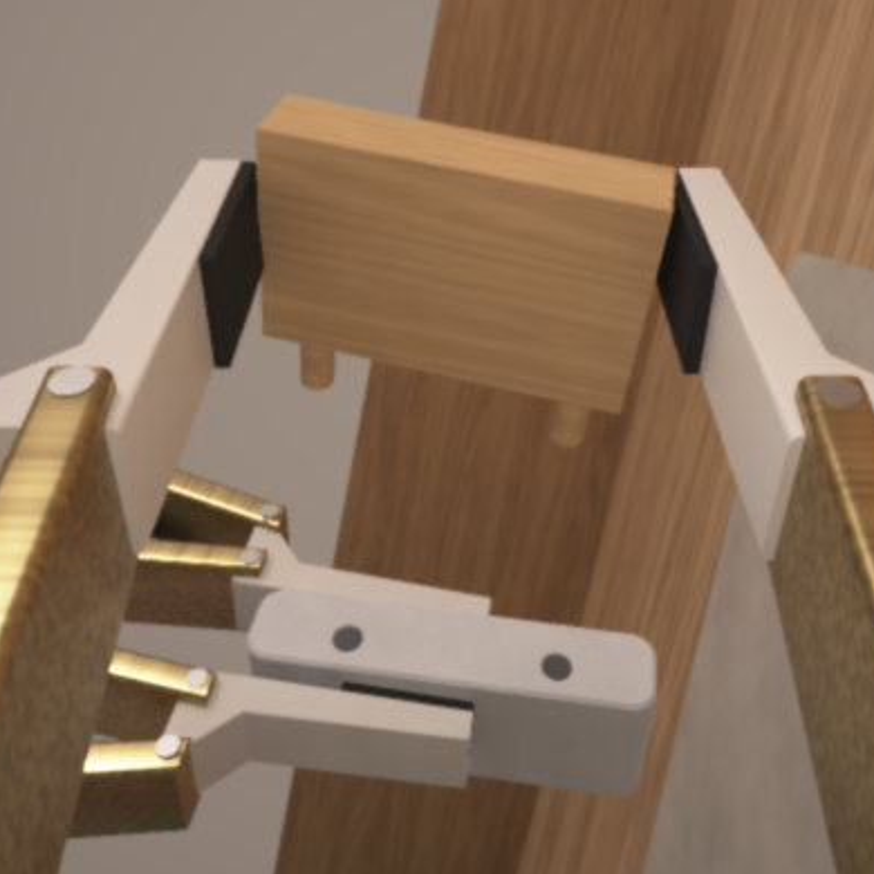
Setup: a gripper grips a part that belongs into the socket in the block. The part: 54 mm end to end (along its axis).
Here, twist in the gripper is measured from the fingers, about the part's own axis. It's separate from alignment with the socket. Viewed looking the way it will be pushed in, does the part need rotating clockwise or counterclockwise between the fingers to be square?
counterclockwise

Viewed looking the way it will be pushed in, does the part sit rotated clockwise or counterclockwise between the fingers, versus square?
clockwise

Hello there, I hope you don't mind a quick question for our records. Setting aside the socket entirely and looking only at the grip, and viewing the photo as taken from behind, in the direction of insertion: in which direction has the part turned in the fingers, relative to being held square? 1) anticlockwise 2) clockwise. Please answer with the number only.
2

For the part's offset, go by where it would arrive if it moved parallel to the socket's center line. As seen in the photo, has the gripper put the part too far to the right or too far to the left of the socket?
It has put it too far to the left.

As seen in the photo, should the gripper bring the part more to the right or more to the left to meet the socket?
It should bring it more to the right.

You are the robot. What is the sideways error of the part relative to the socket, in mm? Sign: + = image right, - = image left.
-2.6 mm

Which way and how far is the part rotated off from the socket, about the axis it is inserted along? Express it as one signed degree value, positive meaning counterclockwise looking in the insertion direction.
-4°

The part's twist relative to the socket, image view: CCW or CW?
CW

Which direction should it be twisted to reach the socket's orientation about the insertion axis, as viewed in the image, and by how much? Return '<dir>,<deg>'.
counterclockwise,4

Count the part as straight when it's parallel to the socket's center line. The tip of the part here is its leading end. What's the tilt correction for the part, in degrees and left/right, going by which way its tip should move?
4° right

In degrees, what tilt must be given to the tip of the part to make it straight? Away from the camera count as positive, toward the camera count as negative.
-4°

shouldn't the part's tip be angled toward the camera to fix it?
yes
